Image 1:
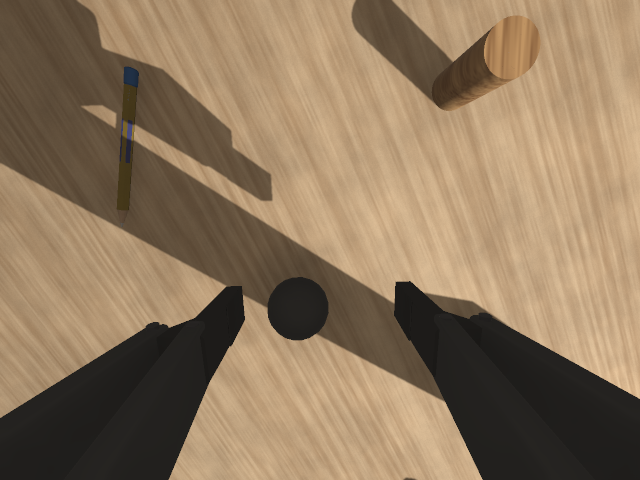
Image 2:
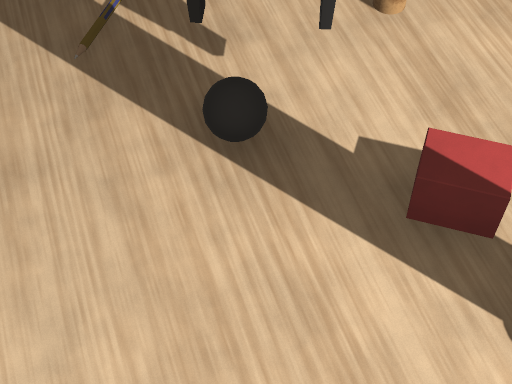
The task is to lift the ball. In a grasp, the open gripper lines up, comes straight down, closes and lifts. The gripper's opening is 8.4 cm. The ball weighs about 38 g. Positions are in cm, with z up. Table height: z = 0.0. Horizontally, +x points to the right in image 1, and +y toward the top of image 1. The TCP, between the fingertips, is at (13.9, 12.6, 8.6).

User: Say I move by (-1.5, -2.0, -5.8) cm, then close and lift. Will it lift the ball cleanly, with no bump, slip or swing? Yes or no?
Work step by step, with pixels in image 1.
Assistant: Open fingertips: (246, 293) and (352, 290)
Their height above the table: 2.9 cm
Way in: clear.
The fingers overlap it by 2.0 cm from their tips.
Width at the pads: 4.6 cm
Once gripped, the pads press on it about 20° from head-on.
Weight: about 38 g
Center of mass: (298, 307), 1.4 cm horizontally from the middle of where it's gripped
The pads can hold that.
Answer: Yes

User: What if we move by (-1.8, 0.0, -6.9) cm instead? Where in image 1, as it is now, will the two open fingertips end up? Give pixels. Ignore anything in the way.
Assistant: (244, 265) and (347, 262)

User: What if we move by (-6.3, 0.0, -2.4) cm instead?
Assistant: (155, 286) and (286, 283)
